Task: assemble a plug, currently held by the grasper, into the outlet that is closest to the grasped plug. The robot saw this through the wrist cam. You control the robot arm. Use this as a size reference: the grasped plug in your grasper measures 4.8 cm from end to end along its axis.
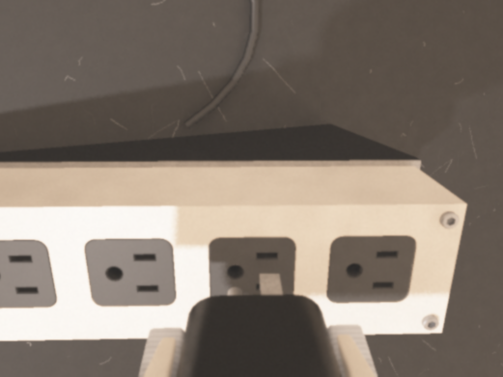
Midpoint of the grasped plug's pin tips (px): (253, 291)
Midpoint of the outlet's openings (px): (252, 272)
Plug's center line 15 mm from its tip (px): (255, 327)
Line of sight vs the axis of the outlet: 36°
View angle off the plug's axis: 39°
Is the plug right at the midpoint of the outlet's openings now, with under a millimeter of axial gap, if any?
No
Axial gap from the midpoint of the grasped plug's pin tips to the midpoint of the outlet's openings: 9.2 mm
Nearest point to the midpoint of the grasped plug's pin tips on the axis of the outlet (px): (253, 289)
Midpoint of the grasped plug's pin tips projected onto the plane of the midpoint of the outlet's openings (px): (252, 274)
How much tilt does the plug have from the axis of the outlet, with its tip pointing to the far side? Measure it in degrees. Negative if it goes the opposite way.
0
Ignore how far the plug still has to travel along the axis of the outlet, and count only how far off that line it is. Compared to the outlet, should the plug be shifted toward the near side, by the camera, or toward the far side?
Toward the near side, 0.8 mm.
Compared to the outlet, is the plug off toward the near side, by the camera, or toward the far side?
Toward the far side, 0.8 mm.
